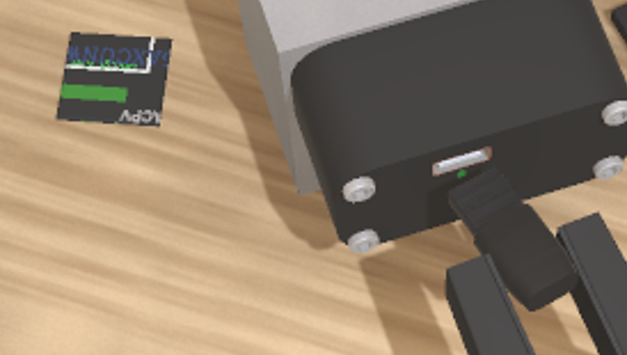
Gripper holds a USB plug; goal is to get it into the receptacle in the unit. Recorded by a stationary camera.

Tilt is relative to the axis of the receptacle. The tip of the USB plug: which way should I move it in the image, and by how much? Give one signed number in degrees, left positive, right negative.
-14°
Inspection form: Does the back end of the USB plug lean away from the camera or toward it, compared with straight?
The back end leans 3° toward the camera.
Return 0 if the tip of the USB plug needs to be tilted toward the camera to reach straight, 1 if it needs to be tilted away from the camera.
0
